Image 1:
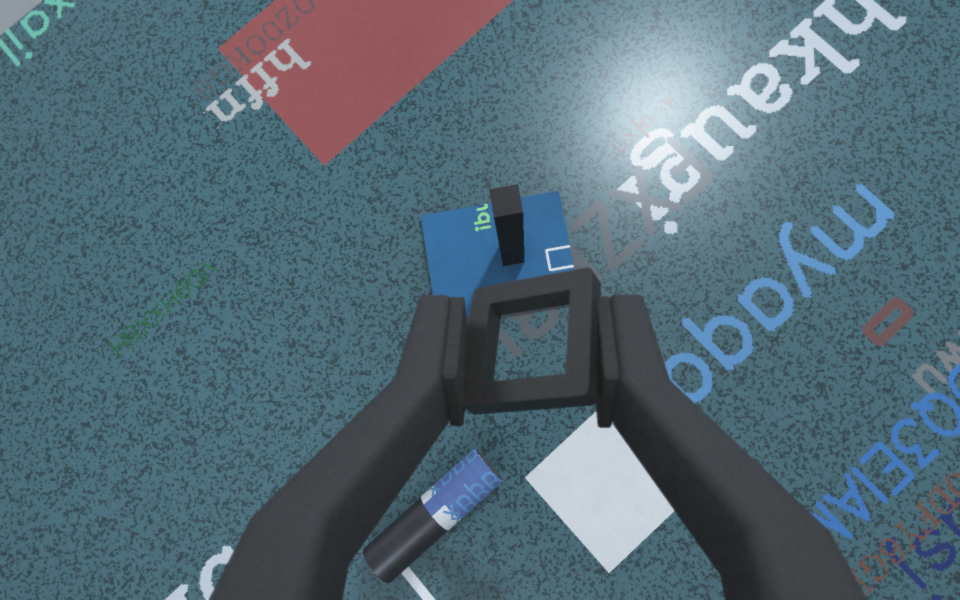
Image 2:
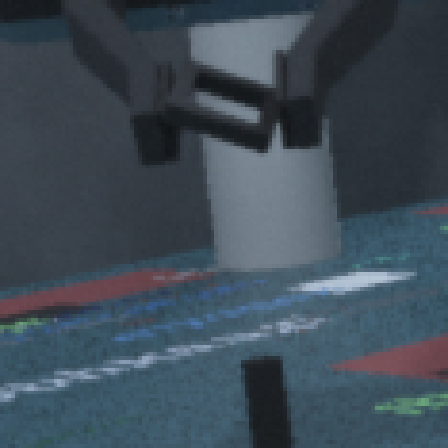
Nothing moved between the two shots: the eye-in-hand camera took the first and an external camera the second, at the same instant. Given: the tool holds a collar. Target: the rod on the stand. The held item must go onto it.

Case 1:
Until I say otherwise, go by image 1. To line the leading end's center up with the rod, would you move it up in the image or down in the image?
up
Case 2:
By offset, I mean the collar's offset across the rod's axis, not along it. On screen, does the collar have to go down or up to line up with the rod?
Up
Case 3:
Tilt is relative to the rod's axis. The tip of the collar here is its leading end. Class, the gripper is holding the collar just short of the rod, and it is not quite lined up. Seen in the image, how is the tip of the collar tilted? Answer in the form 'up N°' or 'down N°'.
down 21.0°
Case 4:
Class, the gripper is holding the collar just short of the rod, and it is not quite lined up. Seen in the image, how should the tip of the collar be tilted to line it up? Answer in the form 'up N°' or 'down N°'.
up 21.0°
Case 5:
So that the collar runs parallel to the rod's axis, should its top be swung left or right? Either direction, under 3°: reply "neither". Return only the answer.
right
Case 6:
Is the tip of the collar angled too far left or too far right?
Too far right
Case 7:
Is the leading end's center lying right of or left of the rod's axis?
right
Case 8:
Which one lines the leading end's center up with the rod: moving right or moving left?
left
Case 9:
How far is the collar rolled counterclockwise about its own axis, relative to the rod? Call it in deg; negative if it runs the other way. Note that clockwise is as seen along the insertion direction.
-9.9
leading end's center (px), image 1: (536, 347)
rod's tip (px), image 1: (505, 200)
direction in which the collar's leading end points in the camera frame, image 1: [0.48, 0.49, 0.73]
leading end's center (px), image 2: (221, 115)
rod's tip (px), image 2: (261, 360)
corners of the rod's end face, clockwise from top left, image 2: (241, 360), (279, 354), (282, 361), (243, 366)
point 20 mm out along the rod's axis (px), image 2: (250, 264)
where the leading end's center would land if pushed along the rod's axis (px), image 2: (247, 328)
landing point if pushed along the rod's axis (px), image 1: (534, 364)
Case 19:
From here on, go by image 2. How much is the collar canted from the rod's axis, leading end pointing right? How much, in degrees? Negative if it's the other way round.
-22.1
